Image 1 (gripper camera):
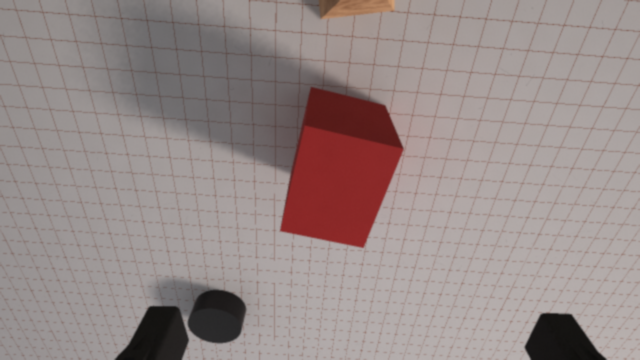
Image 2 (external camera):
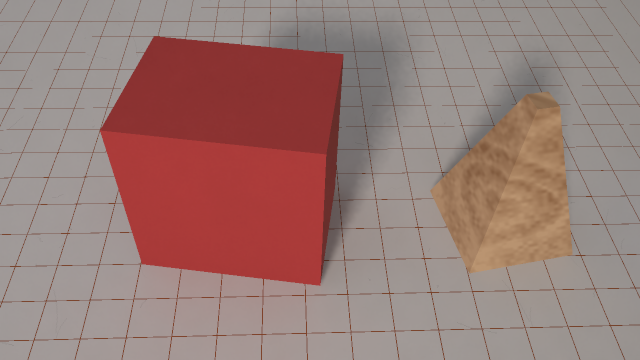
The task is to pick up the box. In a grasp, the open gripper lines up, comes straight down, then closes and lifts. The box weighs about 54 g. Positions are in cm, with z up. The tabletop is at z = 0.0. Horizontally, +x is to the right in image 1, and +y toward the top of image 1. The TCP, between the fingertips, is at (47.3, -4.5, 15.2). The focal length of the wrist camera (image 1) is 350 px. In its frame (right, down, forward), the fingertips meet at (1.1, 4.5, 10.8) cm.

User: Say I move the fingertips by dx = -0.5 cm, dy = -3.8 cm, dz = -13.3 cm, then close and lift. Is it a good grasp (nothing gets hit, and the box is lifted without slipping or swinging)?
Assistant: Yes

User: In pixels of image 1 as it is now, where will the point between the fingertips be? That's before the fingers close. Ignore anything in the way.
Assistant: (332, 194)

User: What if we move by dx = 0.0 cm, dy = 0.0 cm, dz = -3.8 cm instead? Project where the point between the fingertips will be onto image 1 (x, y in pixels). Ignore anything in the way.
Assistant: (350, 245)
